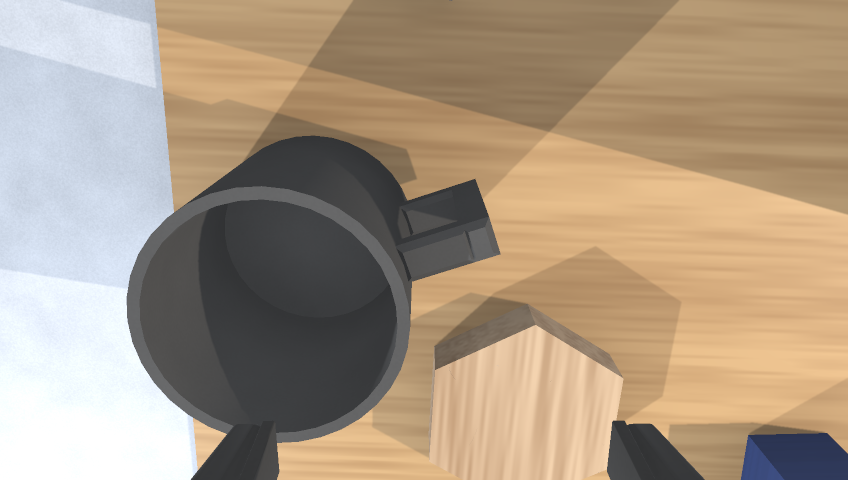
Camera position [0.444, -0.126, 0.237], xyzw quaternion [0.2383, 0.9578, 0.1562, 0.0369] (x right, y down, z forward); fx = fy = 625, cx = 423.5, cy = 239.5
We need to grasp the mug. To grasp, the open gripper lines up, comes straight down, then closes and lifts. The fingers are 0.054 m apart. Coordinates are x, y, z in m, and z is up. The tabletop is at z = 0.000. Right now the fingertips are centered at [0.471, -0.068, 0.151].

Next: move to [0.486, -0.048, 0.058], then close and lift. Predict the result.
It's held firmly, and lifts cleanly.

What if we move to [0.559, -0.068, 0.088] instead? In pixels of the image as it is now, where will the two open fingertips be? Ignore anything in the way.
[57, 429] and [251, 429]
